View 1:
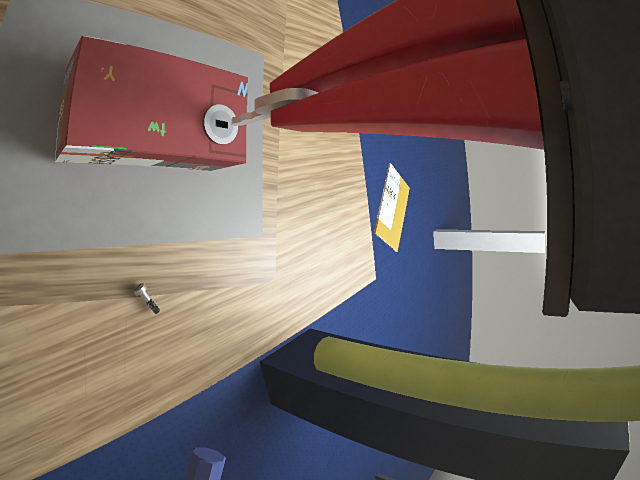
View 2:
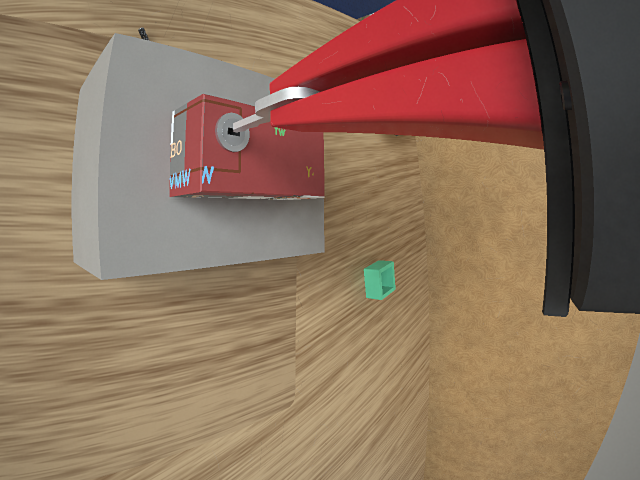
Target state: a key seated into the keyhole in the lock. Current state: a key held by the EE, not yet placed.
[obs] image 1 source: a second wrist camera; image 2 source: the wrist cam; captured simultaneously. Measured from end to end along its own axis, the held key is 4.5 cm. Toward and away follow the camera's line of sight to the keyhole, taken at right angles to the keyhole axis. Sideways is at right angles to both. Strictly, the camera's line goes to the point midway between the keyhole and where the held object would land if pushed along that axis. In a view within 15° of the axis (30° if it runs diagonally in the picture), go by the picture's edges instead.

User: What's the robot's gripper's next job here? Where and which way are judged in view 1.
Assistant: Twist the key 3 deg clockwise, as seen from its tail end. Move the key 1.1 mm up in the image and 2.5 mm closer to the camera. Then push it straight in.
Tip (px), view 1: (233, 122)
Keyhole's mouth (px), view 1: (221, 124)
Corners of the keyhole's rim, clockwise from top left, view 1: (215, 119), (228, 121), (227, 128), (215, 126)
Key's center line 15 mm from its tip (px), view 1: (257, 115)
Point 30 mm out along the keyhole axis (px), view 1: (270, 106)
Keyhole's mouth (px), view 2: (233, 131)
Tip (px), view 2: (235, 129)
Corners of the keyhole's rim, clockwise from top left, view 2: (227, 127), (240, 129), (239, 136), (227, 134)
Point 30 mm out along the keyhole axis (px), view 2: (283, 115)
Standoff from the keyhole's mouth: 4.5 mm
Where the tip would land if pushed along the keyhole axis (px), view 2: (228, 131)
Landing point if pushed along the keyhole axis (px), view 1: (226, 124)

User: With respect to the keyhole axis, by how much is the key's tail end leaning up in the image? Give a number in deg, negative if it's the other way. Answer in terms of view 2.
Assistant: 2

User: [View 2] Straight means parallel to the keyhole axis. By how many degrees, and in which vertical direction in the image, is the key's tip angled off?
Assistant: 2° down
